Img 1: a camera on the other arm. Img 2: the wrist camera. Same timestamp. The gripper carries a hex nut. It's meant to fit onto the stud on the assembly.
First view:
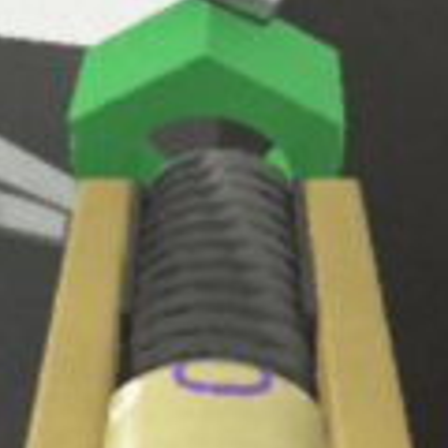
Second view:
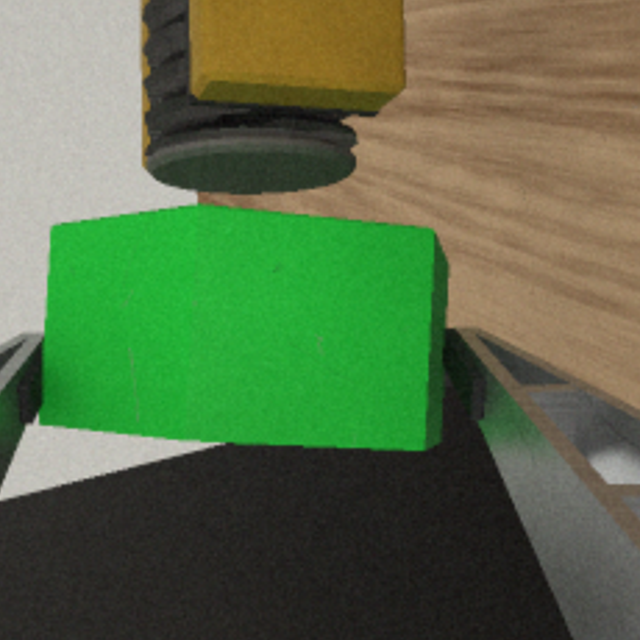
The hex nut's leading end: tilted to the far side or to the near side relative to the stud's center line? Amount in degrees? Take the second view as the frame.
0.3° to the far side
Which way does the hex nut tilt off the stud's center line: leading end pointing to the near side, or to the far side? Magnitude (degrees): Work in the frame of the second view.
0.3° to the far side
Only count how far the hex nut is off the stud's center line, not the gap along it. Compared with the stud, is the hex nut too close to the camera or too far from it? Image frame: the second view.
Too close
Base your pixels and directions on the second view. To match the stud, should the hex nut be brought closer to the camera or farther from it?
Farther
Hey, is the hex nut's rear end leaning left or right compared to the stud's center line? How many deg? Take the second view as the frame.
3.8° left
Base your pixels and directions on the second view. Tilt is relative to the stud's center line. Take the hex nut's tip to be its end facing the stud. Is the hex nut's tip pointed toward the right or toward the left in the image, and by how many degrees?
Toward the right, 3.8°
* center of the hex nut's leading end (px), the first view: (206, 187)
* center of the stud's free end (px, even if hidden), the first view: (221, 216)
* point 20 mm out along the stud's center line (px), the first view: (224, 142)
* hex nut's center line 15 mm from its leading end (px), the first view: (211, 129)
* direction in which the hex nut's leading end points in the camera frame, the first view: [-0.03, 0.66, -0.75]
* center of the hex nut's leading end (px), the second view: (260, 243)
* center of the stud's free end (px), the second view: (251, 175)
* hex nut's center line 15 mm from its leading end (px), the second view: (253, 383)
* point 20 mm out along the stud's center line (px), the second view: (253, 356)
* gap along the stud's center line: 8 mm
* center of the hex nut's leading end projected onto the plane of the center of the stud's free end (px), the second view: (260, 170)
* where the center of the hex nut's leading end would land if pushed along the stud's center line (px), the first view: (204, 218)
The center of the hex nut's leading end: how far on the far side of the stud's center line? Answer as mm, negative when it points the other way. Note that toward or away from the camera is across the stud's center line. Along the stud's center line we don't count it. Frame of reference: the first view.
0
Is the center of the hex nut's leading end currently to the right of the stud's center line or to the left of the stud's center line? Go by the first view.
left
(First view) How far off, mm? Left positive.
2 mm
